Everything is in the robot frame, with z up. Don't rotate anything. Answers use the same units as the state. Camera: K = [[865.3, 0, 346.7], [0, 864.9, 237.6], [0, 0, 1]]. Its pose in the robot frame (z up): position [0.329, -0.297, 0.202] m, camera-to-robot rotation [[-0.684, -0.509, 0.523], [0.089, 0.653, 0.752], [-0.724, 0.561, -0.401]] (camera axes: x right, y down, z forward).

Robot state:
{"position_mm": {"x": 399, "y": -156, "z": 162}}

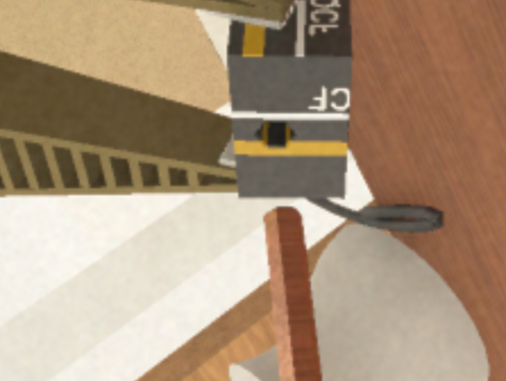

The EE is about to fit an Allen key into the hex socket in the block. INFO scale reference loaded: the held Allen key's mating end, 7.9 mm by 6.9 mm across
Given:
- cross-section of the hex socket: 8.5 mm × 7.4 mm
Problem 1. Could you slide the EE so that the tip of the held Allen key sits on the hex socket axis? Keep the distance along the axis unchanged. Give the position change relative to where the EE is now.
{"x": 2, "y": 2, "z": 2}
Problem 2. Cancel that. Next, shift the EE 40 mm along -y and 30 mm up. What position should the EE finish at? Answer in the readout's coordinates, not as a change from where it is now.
{"x": 399, "y": -196, "z": 192}
